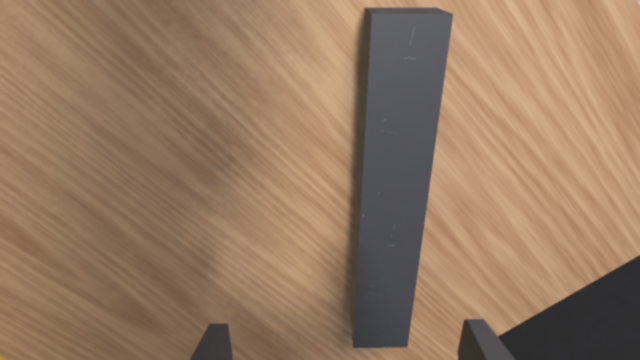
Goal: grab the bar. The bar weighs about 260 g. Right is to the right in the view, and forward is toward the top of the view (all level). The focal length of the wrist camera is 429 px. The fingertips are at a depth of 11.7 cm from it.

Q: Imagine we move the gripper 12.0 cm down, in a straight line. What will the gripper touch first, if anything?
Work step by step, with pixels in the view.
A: Path of the gripper's tip: (345, 338) to (329, 157)
Height above the table: 16.9 cm to 5.0 cm
Nothing is in the way.
Answer: Nothing

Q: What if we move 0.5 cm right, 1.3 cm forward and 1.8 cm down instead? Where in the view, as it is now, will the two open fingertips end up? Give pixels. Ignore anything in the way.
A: (252, 260) and (465, 256)

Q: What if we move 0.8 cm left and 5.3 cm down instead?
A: (233, 230) and (397, 228)

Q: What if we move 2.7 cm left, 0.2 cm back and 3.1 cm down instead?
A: (165, 274) and (352, 271)

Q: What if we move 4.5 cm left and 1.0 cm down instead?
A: (81, 314) and (297, 311)
